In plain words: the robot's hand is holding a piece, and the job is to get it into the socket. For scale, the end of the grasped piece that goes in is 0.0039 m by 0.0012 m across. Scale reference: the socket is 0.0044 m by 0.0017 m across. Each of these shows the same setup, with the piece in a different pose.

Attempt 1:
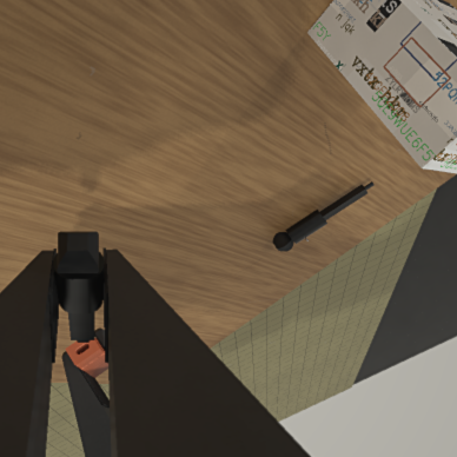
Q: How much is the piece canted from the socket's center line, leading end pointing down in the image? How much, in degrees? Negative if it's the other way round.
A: 8
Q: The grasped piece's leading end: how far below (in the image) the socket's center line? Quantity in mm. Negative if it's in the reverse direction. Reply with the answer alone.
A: 0
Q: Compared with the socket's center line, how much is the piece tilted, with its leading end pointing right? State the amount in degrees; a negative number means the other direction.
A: -14

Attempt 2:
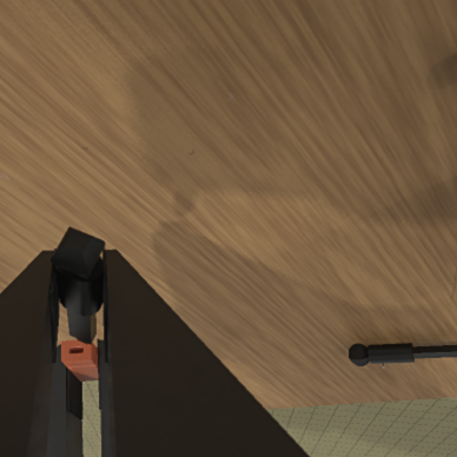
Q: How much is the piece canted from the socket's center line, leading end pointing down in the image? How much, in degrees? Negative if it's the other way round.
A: 2
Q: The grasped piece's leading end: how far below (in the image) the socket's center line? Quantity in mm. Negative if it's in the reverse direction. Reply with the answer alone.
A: -1
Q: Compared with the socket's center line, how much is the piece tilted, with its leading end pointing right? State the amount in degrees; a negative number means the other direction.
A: -12

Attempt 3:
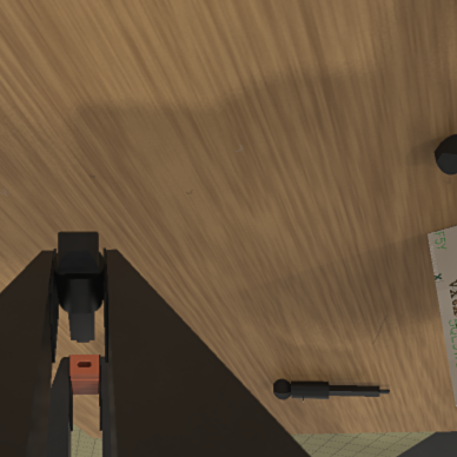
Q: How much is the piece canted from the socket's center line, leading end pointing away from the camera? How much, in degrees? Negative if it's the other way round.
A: 0
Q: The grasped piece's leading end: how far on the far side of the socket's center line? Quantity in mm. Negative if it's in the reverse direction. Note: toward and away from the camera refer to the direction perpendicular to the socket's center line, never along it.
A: 0
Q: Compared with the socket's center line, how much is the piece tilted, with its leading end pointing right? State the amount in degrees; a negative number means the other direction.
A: 0

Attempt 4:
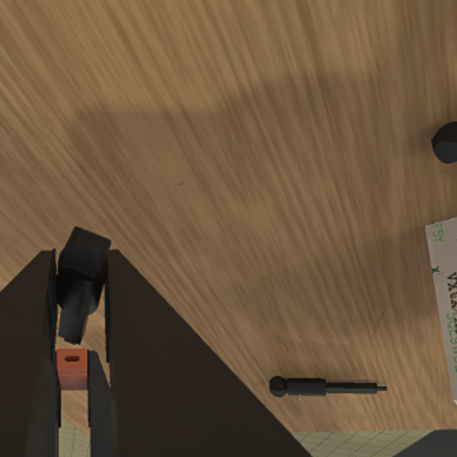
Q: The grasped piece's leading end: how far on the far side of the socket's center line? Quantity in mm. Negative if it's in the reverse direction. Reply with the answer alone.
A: 0
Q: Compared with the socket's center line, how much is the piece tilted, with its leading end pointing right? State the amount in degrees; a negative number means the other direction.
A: -6

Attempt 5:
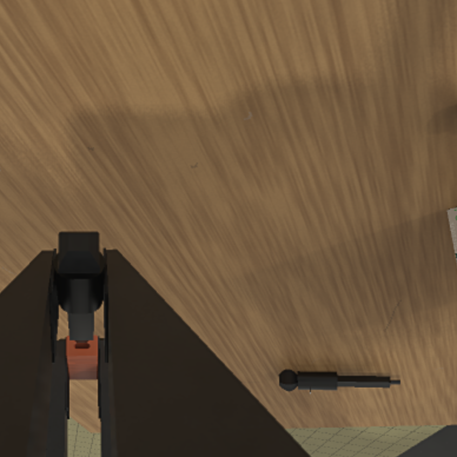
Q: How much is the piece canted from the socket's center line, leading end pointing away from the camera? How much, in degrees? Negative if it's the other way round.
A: 0
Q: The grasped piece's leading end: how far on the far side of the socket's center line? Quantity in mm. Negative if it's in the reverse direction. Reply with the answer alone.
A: 0
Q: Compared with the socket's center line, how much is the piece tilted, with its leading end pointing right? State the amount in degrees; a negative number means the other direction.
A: 0

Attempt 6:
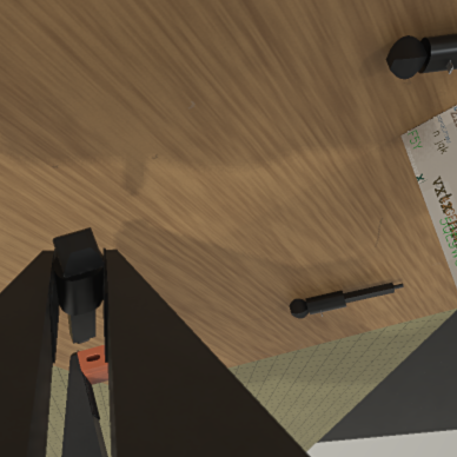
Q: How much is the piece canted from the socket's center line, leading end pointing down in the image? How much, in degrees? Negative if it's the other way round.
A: 6
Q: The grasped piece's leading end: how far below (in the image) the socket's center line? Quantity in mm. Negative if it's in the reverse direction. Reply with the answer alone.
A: 0
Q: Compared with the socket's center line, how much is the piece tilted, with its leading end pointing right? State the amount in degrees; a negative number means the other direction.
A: -7

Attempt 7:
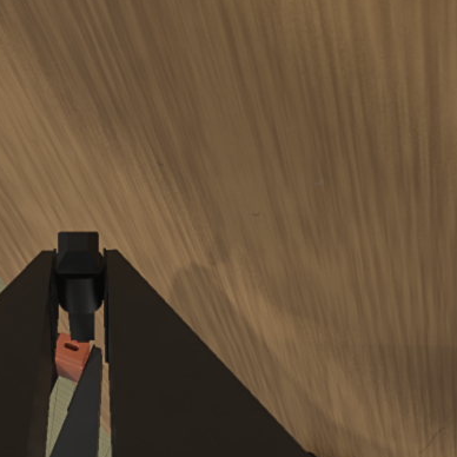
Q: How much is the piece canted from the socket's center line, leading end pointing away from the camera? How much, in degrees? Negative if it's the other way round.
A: 0
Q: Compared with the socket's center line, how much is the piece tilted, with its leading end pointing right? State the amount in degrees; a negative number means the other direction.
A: 0

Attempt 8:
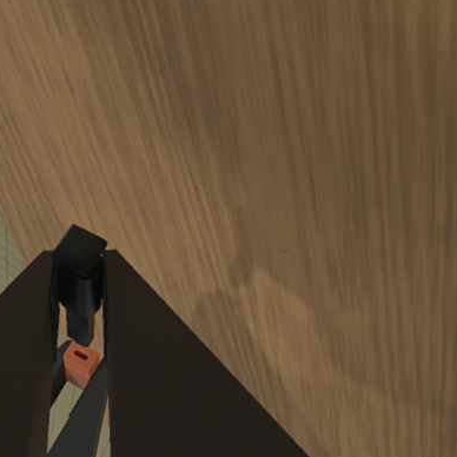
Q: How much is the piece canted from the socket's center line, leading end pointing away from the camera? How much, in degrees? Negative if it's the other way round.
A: -1
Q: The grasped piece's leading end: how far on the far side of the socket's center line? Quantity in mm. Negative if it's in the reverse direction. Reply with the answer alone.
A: 0
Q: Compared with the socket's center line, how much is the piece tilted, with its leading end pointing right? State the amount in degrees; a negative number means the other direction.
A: -1
